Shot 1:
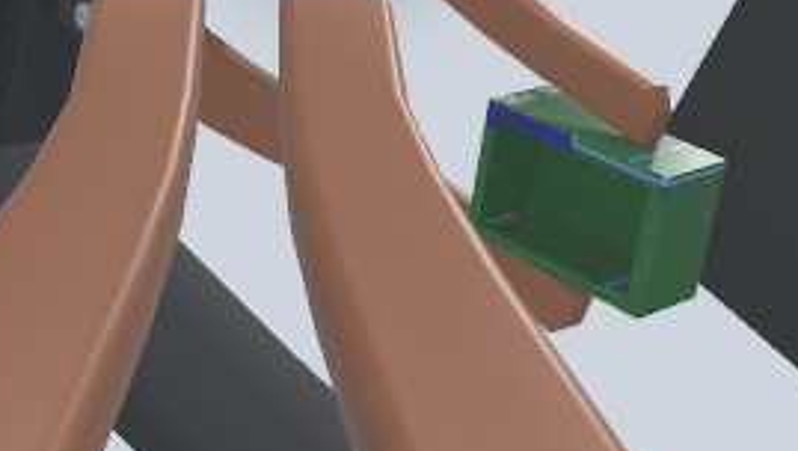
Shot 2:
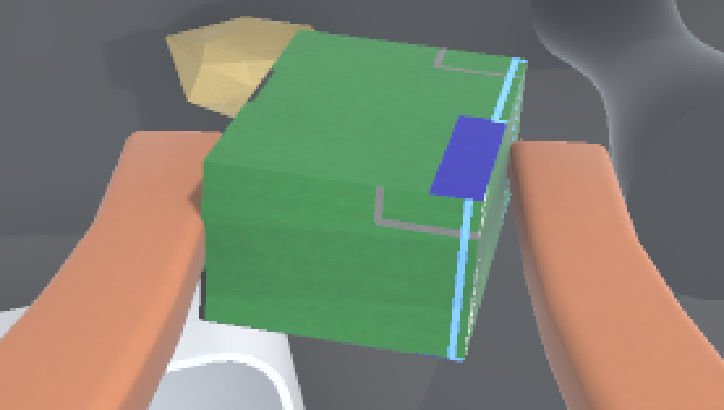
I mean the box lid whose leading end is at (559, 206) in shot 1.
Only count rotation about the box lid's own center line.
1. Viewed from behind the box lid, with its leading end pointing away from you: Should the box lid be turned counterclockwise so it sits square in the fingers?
Yes

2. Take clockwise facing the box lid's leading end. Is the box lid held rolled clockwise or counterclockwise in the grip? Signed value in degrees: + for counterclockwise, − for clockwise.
+10.3

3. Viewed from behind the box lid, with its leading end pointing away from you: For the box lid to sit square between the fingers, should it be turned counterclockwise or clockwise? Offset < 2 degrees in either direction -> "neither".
Counterclockwise
